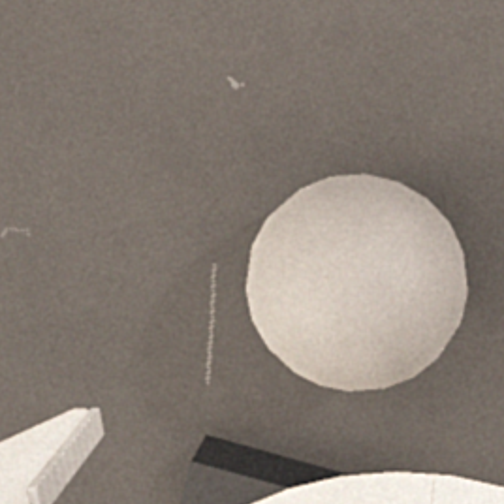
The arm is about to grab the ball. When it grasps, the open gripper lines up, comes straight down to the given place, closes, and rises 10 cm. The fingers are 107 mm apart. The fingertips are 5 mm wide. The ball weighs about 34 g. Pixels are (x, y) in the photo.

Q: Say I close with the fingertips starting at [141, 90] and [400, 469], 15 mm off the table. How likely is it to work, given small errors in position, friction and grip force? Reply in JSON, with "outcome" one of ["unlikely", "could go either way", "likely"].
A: {"outcome": "unlikely"}
